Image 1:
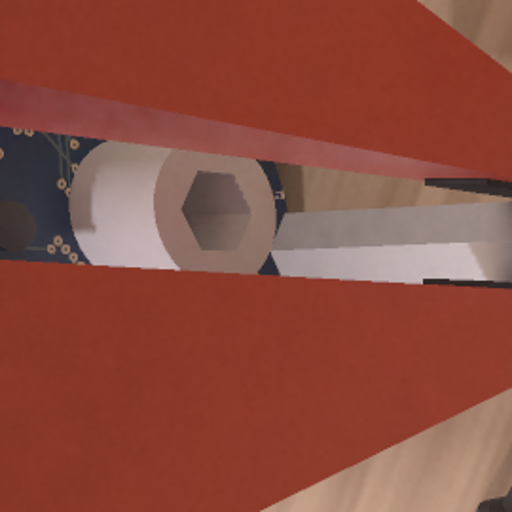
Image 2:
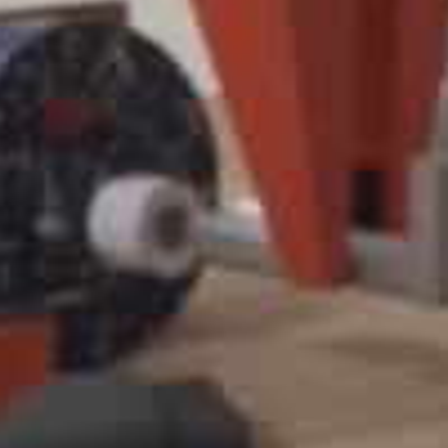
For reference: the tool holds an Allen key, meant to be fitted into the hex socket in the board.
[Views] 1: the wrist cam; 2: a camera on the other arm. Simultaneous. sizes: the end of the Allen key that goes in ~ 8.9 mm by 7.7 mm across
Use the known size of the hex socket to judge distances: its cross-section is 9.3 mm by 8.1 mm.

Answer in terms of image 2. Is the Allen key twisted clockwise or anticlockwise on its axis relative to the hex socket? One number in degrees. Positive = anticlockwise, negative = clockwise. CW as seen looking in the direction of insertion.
-2

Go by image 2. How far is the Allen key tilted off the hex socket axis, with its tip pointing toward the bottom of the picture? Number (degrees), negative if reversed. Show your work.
Tip at [199, 237]
30 mm back along its center line: [346, 258]
If it were straight, that would be at [341, 253]
The difference has a component of 5.3 px toward the bottom of the picture
At about 6.69 px/mm, that's 5.3 / 6.69 = 0.8 mm
Its tail end leans asin(0.8 / 30) = 2° that way, so its tip points toward the top of the picture
Answer: -2

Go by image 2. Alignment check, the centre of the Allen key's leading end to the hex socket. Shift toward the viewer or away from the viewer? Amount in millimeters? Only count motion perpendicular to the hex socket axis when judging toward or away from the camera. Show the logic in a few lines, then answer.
Image 2: tip at [199, 237], hex socket at [172, 228]
Image 1: tip at [298, 253], hex socket at [217, 211]
Let g be the gap along the axis, d the offset away from image 2's camera, and s the offset downward in image 2
s ≈ 1.0 mm
In image 2 it looks 4.4 mm out along the axis: 0.69 g + 0.72 d = 4.4
In image 1 it looks 4.3 mm across the axis (down is positive): -0.95 d + 0.33 s = 4.3
Solving: g = 10.7 mm, d = -4.2 mm
Answer: 4.2 mm away

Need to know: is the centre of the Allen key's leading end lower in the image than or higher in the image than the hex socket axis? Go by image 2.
lower

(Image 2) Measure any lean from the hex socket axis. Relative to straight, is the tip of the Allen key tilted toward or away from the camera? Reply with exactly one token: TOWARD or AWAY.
TOWARD

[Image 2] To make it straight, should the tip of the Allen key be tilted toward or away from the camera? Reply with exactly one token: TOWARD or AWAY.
AWAY

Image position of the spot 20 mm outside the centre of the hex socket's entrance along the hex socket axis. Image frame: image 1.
[369, 209]

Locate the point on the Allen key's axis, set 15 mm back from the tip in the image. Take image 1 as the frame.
[420, 248]

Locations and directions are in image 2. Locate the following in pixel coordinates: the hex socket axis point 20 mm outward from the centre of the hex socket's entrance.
[260, 237]

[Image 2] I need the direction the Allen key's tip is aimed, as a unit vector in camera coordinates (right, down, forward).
[-0.80, -0.14, 0.58]

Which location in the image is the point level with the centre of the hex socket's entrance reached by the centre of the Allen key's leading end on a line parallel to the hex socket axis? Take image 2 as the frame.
[153, 231]

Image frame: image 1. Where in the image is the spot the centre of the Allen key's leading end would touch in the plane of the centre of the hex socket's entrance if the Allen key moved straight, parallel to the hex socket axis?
[218, 253]

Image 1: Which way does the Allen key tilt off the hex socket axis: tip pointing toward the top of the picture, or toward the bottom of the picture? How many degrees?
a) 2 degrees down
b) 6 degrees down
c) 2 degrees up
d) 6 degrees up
a

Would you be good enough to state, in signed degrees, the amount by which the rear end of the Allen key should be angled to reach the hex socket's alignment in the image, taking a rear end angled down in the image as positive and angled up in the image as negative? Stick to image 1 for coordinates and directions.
+2°
